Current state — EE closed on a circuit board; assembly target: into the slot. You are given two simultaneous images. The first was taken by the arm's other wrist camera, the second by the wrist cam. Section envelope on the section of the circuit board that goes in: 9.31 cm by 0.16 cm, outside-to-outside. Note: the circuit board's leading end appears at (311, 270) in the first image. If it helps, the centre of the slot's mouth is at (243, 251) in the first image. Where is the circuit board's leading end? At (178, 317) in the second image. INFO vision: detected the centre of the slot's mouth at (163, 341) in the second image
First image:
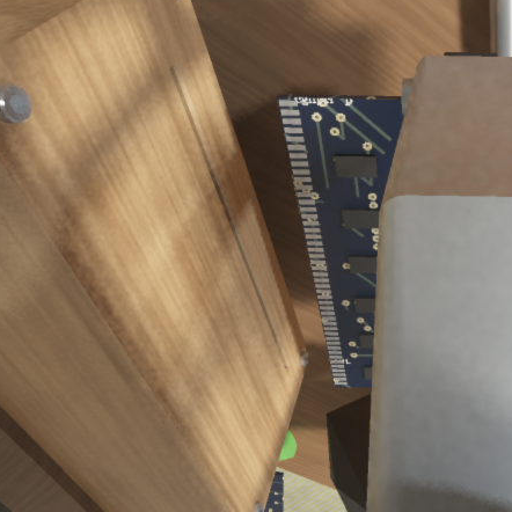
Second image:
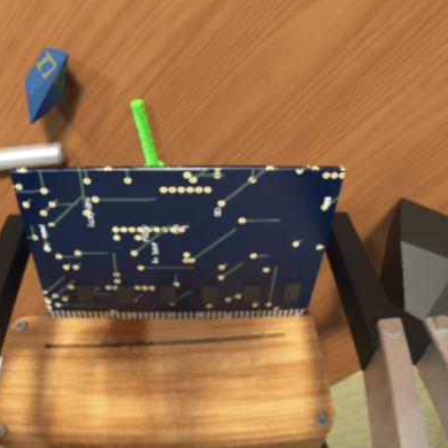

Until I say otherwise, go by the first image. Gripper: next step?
Swing the circuit board's back end 3.4 degrees to the near side, pivoting on its leading end. Move the circuit board 4.8 mm toward the top of the picture and 4.5 mm to the near side. Then slide it straight in.
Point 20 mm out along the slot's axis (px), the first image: (325, 250)
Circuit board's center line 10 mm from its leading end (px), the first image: (352, 270)
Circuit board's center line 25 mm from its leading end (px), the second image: (178, 269)
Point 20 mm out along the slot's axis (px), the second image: (159, 311)
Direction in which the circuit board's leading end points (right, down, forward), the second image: [0.01, 0.78, 0.62]
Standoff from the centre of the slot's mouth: 15.4 mm
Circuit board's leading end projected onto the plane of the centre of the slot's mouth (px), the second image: (180, 340)
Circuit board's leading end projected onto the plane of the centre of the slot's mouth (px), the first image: (251, 270)
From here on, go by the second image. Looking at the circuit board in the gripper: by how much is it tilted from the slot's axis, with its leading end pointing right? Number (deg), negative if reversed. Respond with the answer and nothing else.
-3.3
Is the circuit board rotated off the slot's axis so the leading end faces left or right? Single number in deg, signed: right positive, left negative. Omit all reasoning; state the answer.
-3.3
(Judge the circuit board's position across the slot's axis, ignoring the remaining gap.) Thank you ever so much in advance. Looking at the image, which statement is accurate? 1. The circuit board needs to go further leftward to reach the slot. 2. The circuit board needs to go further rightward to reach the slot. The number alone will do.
1
